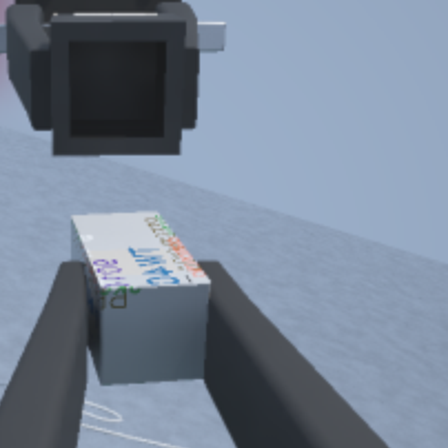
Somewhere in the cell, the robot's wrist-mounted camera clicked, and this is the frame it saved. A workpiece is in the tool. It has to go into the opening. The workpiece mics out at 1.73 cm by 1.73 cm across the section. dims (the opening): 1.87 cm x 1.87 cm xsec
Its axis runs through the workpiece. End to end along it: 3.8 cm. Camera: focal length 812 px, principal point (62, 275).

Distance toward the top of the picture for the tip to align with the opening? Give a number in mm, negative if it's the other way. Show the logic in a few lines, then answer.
Tip at (113, 253), opening at (117, 90)
Gap along the axis ≈ 6.0 mm
Pushed straight in, it lands at (112, 244)
Its miss has a component of 153.5 px toward the bottom of the picture
Scale that way ≈ 4.84 px/mm
Offset = 153.5 / 4.84 = 31.7 mm
=> 31.7
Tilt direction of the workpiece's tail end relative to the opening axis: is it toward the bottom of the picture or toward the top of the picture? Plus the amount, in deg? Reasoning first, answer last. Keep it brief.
Tip at (113, 253)
30 mm back along its center line: (144, 314)
If it were straight, that would be at (121, 314)
The difference has a component of 0.5 px toward the bottom of the picture
At about 5.44 px/mm, that's 0.5 / 5.44 = 0.1 mm
Its tail end leans asin(0.1 / 30) = 0° that way
=> 0°
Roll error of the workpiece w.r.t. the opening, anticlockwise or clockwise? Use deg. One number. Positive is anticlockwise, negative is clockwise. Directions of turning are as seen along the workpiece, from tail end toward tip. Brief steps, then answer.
Across its tip, its midline runs from (71, 256) to (155, 251)
Matched to the opening, that would run from (71, 256) to (155, 251)
So it's rolled about 0°
=> 0
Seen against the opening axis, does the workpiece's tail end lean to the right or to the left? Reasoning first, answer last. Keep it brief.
Tip at (113, 253)
30 mm back along its center line: (144, 314)
If it were straight, that would be at (121, 314)
The difference has a component of 22.9 px to the right
At about 5.96 px/mm, that's 22.9 / 5.96 = 3.8 mm
Its tail end leans asin(3.8 / 30) = 7° that way, so its tip points to the left
=> Right
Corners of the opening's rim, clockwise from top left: (68, 41), (166, 40), (163, 137), (69, 138)
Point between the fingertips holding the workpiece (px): (139, 304)
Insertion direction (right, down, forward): [0.01, -0.37, 0.93]
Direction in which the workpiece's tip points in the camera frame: [-0.12, -0.37, 0.92]
